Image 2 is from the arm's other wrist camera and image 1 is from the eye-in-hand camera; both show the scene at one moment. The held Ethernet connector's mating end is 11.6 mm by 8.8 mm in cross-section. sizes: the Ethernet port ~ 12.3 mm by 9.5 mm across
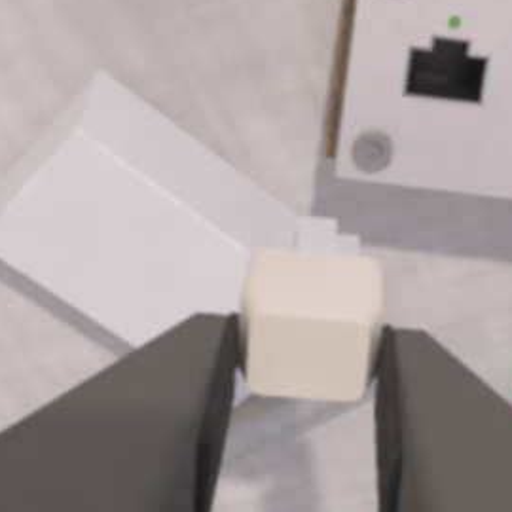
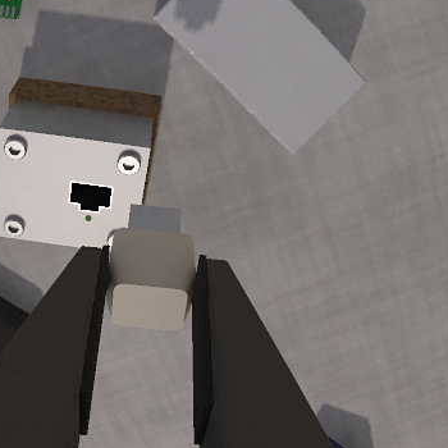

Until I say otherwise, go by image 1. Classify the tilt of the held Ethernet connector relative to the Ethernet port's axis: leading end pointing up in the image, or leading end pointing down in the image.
Up

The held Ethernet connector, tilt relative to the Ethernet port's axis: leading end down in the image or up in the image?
Up

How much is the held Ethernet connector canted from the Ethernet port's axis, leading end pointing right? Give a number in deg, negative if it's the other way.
0

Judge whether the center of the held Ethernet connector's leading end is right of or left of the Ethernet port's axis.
Left

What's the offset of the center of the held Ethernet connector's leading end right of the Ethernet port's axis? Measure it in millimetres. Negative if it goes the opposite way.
-20.3

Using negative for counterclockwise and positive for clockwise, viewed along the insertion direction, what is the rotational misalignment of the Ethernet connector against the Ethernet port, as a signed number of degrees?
-3°

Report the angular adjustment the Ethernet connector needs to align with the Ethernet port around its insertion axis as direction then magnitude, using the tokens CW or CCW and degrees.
CW 3

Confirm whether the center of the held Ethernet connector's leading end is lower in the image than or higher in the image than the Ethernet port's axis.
Lower

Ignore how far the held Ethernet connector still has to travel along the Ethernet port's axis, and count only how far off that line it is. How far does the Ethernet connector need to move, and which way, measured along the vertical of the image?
18.2 mm toward the top
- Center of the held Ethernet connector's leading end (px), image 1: [315, 253]
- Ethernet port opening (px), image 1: [446, 76]
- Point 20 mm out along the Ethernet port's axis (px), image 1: [455, 100]
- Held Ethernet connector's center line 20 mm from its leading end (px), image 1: [311, 312]
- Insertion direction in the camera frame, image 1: [0.00, -0.34, 0.94]
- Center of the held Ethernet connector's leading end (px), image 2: [154, 217]
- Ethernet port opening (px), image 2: [90, 194]
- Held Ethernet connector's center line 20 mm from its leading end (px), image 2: [151, 267]
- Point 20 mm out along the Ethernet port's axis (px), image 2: [82, 234]
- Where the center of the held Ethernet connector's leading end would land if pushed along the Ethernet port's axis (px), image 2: [158, 143]
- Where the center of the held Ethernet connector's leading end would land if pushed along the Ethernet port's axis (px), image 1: [321, 186]

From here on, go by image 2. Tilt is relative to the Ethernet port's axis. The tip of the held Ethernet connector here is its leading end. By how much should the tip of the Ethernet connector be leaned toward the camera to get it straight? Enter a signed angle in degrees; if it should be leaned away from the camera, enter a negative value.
4°
